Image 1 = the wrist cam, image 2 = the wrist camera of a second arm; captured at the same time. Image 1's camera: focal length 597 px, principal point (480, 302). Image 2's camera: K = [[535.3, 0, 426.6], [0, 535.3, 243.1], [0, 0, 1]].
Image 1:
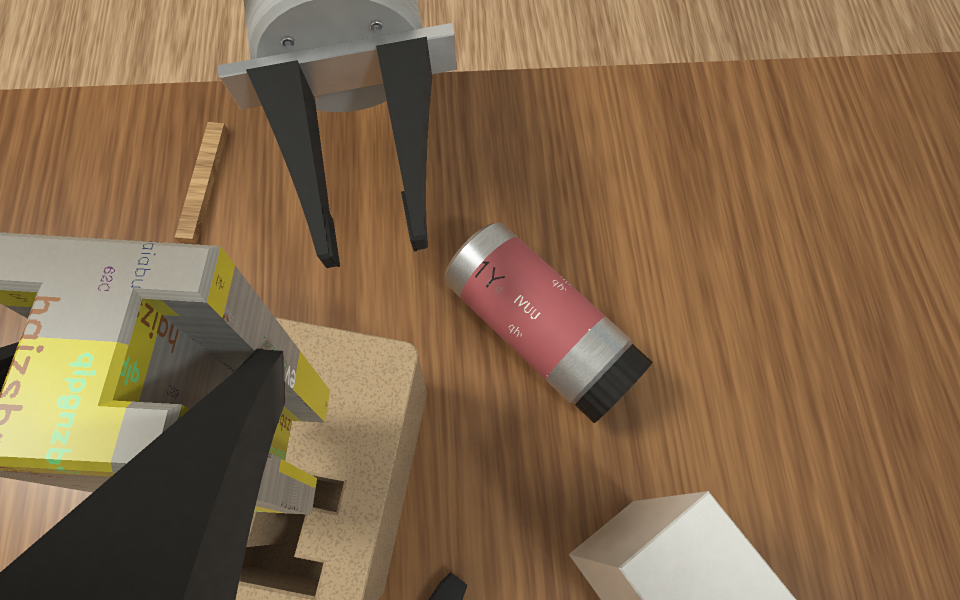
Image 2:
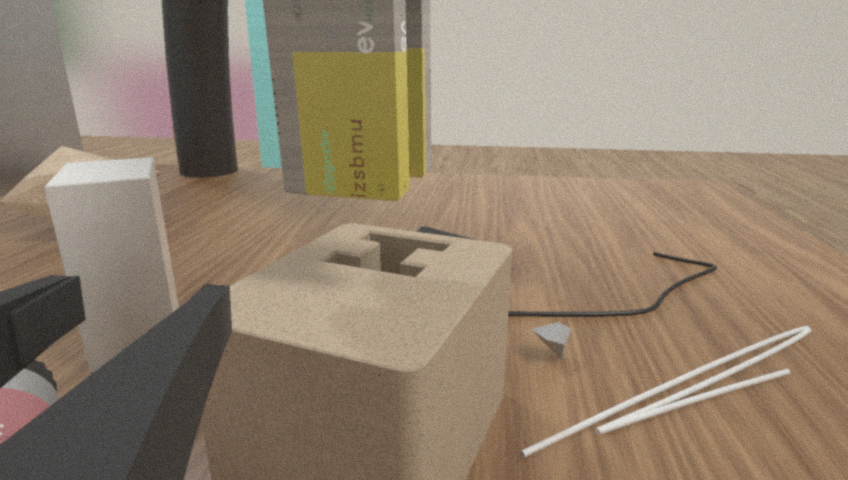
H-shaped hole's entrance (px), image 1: (276, 526)
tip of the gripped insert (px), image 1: (261, 447)
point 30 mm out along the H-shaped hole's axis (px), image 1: (247, 527)
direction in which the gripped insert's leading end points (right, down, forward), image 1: [-0.04, 0.39, 0.92]
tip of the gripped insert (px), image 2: (363, 182)
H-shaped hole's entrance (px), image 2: (389, 250)
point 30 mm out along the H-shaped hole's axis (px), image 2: (387, 174)
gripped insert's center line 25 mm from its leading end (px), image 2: (358, 104)
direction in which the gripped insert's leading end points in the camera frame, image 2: [0.01, 0.93, 0.38]
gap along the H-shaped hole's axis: 32 mm
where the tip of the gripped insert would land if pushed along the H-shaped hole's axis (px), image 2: (366, 272)
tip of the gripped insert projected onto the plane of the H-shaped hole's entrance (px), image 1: (289, 458)
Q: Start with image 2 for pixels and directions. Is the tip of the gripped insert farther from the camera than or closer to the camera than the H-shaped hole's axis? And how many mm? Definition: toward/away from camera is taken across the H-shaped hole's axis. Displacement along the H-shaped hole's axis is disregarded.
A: 21 mm closer
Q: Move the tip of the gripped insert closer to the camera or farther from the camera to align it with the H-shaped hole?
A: farther
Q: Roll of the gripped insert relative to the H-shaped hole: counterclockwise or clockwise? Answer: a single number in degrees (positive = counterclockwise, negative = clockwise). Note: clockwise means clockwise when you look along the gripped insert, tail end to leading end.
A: 7
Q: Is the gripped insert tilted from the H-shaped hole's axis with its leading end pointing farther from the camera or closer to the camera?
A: farther
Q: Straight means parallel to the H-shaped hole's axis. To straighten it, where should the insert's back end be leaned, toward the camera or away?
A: It should be leaned away from the camera.
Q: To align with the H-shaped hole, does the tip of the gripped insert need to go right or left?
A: right
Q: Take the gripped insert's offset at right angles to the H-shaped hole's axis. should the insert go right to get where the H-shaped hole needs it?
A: yes
